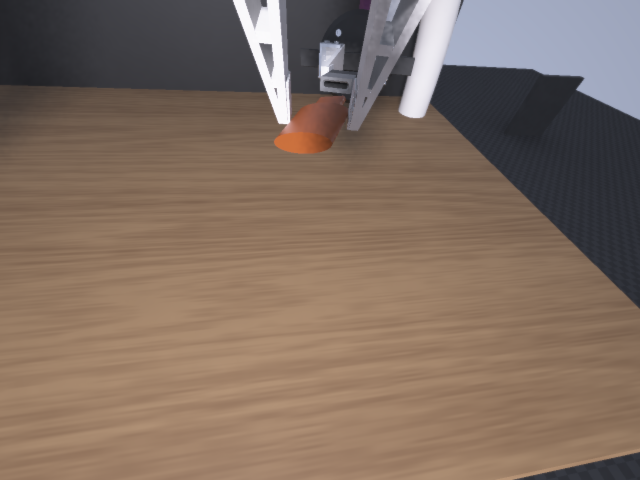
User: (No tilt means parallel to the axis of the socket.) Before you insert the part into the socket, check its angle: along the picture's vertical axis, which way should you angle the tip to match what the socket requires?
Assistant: Down

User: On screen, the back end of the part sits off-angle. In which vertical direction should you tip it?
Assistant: Up

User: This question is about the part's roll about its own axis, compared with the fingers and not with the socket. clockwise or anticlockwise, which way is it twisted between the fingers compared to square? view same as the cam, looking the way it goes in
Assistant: anticlockwise

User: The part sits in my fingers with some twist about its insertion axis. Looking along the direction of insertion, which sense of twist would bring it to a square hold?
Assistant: Clockwise

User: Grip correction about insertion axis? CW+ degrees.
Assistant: +14°

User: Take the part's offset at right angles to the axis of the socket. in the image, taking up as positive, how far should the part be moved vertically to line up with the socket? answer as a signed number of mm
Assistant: +2.1 mm

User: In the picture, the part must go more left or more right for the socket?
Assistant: More left

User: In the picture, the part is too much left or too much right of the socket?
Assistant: Too much right

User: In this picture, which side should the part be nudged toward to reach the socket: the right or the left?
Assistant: It should be nudged toward the left.

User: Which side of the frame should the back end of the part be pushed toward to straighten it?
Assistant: Right

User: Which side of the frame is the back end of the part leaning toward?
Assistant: Left

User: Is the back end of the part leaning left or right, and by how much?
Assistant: Left, 4°

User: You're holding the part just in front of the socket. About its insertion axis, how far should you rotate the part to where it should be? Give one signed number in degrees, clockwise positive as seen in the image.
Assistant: +10°

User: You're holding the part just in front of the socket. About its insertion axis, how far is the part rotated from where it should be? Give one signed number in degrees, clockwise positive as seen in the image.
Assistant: -10°

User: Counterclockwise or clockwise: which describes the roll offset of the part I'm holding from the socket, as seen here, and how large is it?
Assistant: Counterclockwise, 10°.
